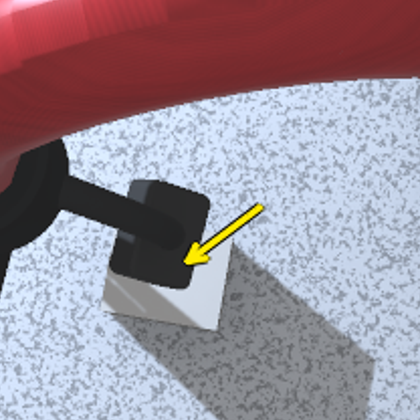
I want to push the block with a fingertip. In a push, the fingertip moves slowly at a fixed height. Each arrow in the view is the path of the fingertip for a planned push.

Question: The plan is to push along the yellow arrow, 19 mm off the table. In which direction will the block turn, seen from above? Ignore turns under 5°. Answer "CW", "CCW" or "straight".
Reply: CW
